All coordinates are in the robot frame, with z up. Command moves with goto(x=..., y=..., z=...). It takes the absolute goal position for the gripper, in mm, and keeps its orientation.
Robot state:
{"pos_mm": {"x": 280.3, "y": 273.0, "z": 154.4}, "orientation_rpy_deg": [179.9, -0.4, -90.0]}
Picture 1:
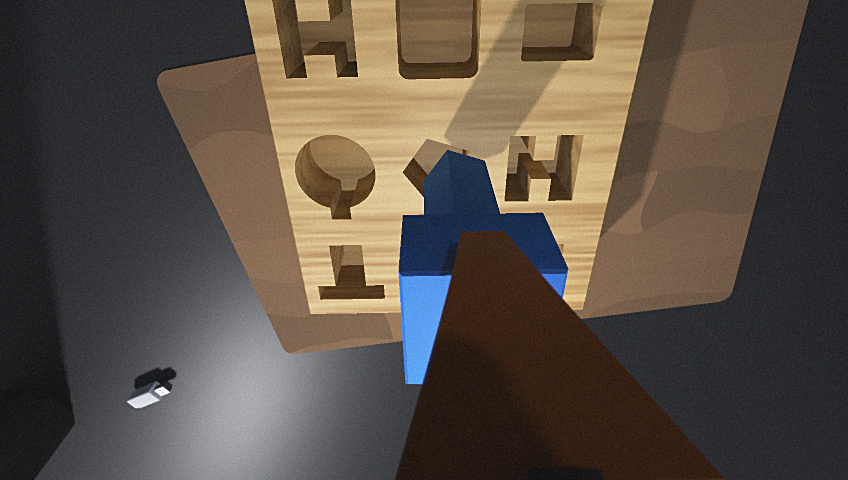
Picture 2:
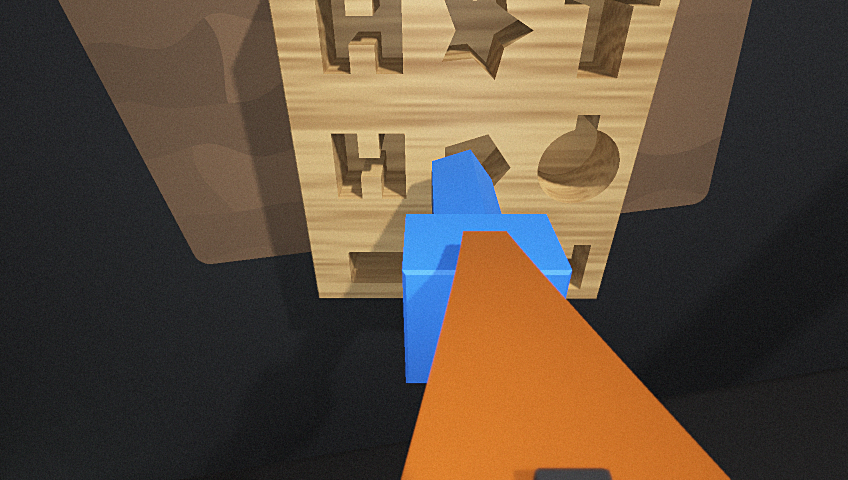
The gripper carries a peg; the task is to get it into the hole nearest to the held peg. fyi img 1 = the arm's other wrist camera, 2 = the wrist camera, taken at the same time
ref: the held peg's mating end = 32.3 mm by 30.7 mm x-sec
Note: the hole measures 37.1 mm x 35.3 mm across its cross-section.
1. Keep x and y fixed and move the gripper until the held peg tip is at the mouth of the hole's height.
goto(x=280.3, y=273.0, z=142.3)
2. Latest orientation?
[179.9, -0.4, -90.0]
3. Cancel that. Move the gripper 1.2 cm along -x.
goto(x=268.3, y=273.0, z=154.4)
